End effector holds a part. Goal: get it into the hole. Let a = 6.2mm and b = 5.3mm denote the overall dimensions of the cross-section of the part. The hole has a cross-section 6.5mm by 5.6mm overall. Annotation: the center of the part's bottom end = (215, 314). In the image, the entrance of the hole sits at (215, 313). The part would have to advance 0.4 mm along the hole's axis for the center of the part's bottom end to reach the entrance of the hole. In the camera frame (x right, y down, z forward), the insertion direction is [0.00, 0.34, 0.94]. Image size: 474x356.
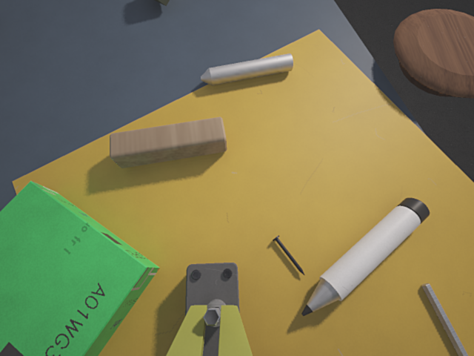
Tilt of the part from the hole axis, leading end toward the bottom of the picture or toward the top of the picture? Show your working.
Leading end at (215, 314)
30 mm back along its center line: (211, 317)
If it were straight, that would be at (209, 327)
The difference has a component of 9.9 px toward the top of the picture
At about 3.12 px/mm, that's 9.9 / 3.12 = 3.2 mm
Its tail end leans asin(3.2 / 30) = 6° that way, so its leading end points toward the bottom of the picture
Answer: Down
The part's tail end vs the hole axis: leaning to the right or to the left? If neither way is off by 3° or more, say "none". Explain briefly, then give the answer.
Leading end at (215, 314)
30 mm back along its center line: (211, 317)
If it were straight, that would be at (209, 327)
The difference has a component of 1.9 px to the right
At about 2.75 px/mm, that's 1.9 / 2.75 = 0.7 mm
Its tail end leans asin(0.7 / 30) = 1° that way, so its leading end points to the left
Answer: none
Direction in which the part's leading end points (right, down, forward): [-0.02, 0.44, 0.90]
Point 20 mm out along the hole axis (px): (212, 321)
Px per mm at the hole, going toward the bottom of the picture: 2.4
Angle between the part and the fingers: 48°
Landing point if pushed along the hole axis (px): (215, 314)
